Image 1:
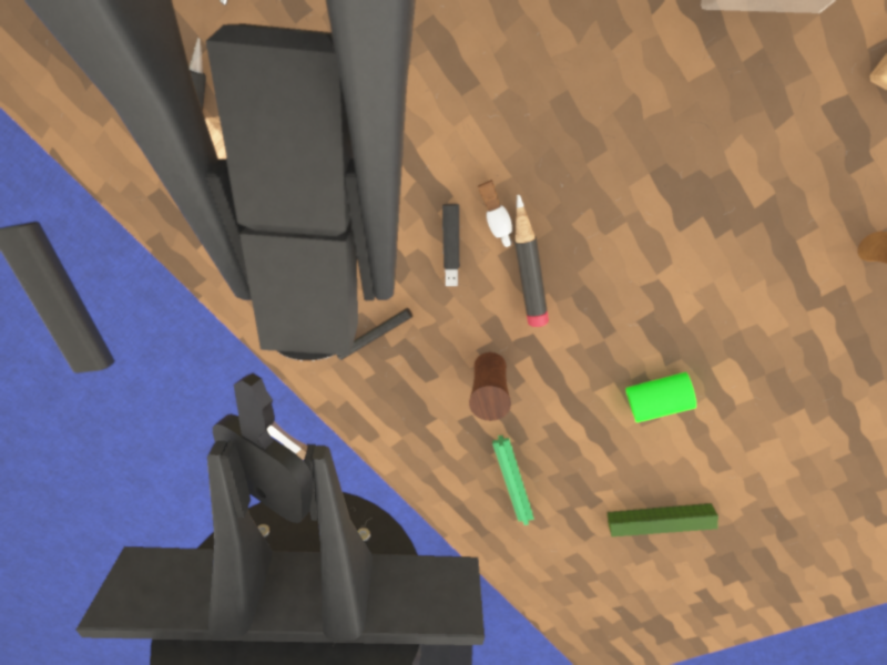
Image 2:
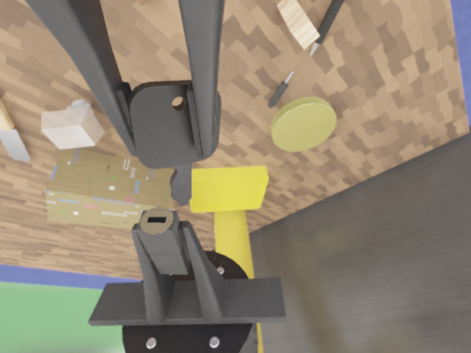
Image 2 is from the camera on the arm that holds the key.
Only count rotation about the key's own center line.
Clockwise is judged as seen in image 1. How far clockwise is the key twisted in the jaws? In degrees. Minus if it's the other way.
29

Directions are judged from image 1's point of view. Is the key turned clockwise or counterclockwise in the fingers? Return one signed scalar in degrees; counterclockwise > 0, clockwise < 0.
-29

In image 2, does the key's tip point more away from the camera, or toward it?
Away

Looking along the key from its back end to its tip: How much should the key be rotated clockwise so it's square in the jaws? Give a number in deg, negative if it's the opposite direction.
29
